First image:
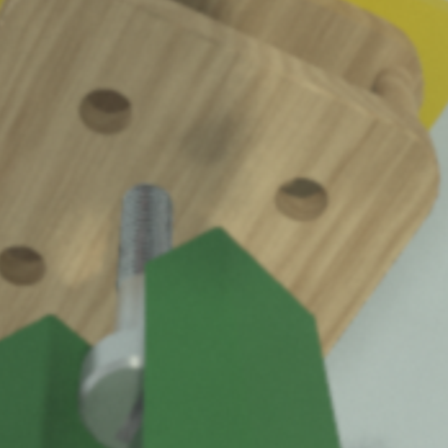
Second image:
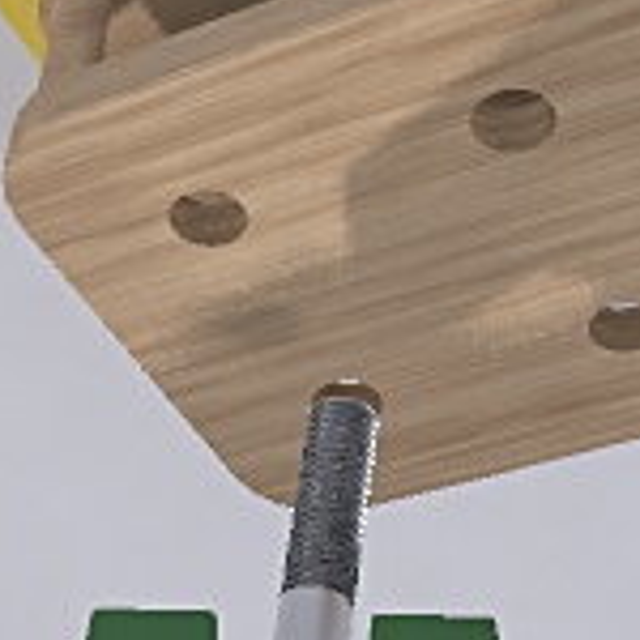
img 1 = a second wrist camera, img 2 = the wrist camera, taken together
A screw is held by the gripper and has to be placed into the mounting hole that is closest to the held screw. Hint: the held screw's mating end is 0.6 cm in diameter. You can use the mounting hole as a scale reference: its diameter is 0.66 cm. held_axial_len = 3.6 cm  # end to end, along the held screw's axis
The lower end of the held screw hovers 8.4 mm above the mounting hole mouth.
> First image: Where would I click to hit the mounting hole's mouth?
(105, 112)
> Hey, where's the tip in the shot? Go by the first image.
(147, 203)
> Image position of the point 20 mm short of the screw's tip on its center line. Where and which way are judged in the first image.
(143, 307)
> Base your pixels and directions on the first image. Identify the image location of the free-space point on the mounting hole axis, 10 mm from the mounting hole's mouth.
(95, 159)
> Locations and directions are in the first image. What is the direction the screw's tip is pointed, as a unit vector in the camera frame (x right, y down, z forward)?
[0.02, -0.38, 0.92]
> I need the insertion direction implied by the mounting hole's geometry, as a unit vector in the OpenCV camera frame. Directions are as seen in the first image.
[0.09, -0.45, 0.89]
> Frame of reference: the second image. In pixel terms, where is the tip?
(344, 416)
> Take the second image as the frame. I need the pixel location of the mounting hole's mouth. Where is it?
(346, 404)
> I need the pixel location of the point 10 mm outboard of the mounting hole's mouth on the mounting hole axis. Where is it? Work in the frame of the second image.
(344, 495)
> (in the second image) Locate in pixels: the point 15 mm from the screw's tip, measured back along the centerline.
(321, 569)
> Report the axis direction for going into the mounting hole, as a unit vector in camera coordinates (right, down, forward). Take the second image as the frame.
[0.04, -0.72, 0.70]
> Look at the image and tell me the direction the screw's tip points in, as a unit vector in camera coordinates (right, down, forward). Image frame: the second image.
[0.13, -0.72, 0.68]
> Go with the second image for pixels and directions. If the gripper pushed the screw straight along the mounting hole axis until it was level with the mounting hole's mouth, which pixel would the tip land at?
(345, 339)
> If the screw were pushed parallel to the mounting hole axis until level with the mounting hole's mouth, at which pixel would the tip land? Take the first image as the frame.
(153, 162)
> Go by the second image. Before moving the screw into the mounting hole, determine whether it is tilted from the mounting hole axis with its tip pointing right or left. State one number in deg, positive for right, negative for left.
6
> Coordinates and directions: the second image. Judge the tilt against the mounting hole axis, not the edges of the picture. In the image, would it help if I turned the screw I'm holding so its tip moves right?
No
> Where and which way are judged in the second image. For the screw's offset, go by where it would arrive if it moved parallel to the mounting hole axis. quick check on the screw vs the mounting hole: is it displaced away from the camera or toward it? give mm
toward the camera, 9.0 mm
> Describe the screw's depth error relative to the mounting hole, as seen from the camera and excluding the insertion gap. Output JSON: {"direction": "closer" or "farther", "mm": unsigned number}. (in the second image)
{"direction": "closer", "mm": 9.0}
